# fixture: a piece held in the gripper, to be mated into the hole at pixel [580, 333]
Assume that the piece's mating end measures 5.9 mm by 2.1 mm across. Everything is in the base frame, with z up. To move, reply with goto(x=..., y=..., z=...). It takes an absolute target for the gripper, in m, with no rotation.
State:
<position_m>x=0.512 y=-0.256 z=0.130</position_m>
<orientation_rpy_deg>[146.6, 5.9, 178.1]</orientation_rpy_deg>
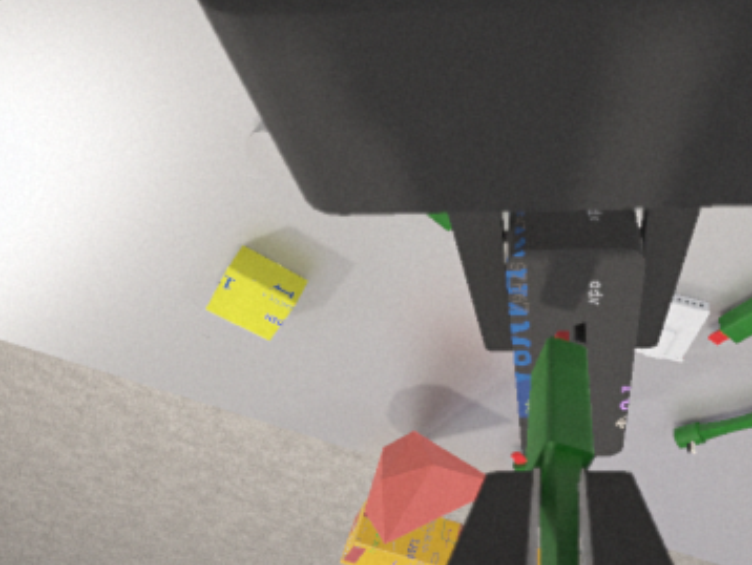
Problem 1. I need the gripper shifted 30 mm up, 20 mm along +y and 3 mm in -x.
goto(x=0.509, y=-0.236, z=0.160)
